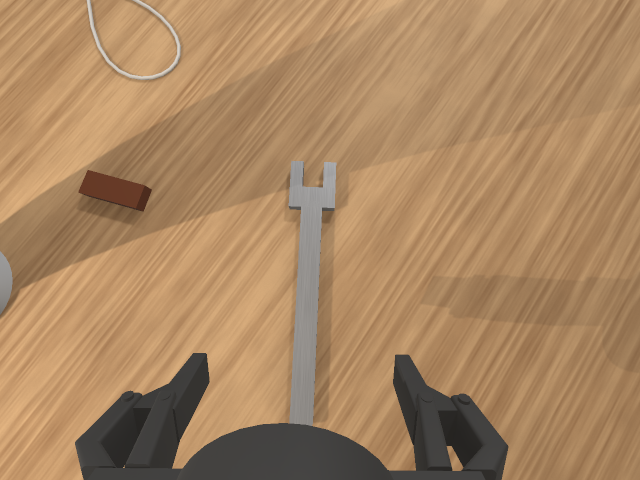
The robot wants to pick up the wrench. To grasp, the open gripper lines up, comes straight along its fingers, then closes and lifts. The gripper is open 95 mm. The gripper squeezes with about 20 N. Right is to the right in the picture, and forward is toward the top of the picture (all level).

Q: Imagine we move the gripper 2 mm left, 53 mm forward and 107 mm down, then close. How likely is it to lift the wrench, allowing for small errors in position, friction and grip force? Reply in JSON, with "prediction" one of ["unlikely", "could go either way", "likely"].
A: {"prediction": "could go either way"}
